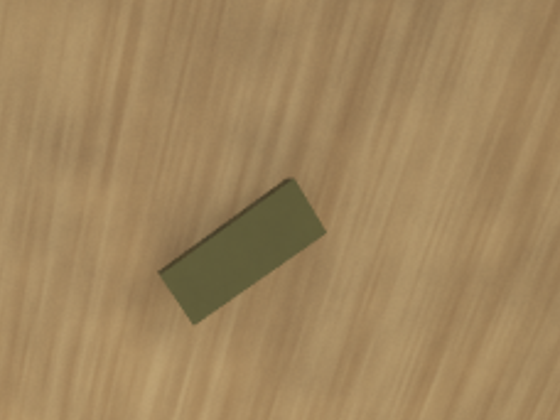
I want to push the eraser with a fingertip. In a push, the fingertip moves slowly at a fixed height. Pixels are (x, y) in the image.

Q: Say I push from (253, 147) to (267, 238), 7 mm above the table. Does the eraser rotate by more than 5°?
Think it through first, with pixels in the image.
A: In the image, it goes mostly down.
The center of mass is at (239, 253).
The push's line passes right of the center of mass.
Pushing down, right of the center of mass, turns it clockwise.
Answer: Yes.
